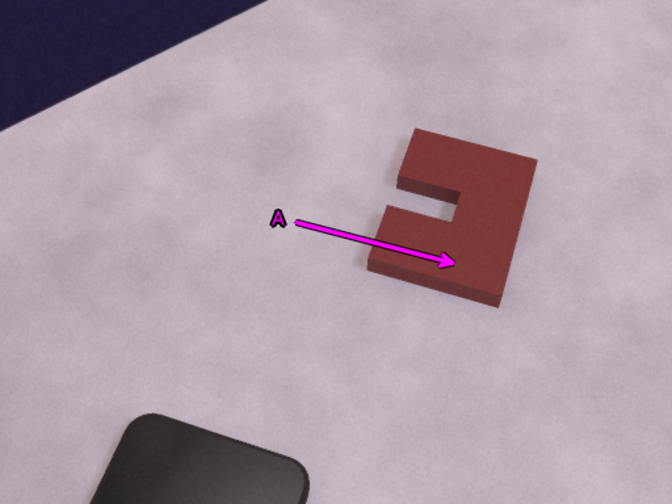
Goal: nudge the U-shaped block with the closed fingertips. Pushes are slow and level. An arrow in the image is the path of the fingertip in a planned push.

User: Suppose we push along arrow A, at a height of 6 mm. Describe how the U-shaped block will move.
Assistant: It slides, and turns counterclockwise by about 35° (seen from above).

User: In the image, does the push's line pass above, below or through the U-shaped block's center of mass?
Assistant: Below it

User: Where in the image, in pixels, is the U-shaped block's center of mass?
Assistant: (458, 214)

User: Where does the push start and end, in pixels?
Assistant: From (296, 222) to (452, 262)
